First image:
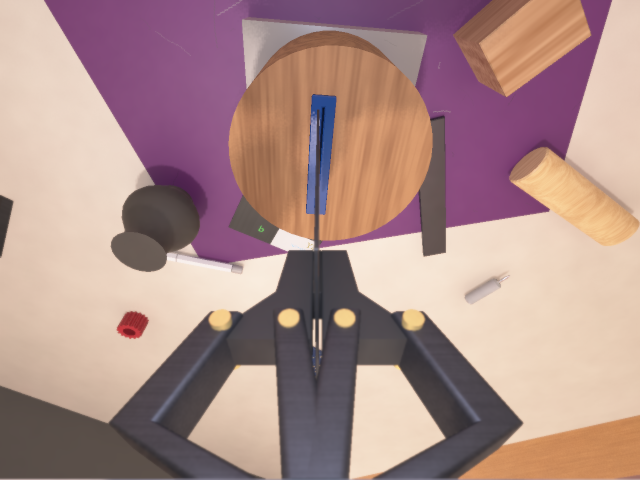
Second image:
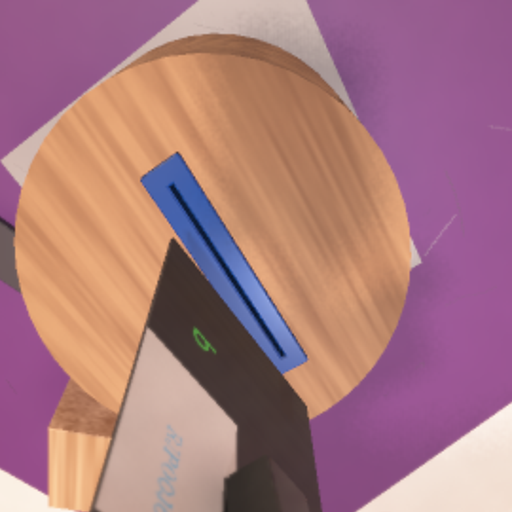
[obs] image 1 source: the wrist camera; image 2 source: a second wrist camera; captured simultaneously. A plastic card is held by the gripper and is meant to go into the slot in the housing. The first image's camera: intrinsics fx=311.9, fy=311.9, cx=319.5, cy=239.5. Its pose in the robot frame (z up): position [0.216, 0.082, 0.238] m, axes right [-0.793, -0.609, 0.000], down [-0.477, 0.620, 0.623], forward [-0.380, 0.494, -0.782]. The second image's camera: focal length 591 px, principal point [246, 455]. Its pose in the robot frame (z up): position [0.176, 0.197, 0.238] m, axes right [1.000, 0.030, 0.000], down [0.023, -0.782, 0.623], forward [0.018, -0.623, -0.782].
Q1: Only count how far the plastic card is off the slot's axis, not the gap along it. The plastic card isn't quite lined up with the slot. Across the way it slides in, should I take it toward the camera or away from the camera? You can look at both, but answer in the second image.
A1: toward

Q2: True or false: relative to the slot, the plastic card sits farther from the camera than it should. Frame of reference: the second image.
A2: True

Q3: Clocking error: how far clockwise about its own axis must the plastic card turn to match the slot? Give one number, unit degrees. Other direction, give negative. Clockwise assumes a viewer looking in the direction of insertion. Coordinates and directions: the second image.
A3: 4
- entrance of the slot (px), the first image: [319, 162]
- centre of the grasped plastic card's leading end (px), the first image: [318, 171]
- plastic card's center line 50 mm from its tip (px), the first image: [317, 241]
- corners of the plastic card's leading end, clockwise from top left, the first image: [317, 113], [319, 113], [319, 218], [317, 218]
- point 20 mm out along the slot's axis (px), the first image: [319, 181]
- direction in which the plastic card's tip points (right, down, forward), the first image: [0.00, -0.62, 0.78]
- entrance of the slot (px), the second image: [232, 279]
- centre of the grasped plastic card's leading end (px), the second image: [245, 330]
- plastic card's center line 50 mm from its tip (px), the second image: [244, 462]
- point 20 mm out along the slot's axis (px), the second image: [230, 312]
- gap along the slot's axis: 21.1 mm
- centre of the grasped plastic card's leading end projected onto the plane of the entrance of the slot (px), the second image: [245, 294]
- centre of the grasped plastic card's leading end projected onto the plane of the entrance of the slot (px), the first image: [318, 152]

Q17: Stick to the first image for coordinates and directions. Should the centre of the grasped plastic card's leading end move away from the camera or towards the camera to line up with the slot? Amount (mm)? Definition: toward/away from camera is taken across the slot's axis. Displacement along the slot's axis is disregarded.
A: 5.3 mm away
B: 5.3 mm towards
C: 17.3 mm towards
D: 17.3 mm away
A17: A
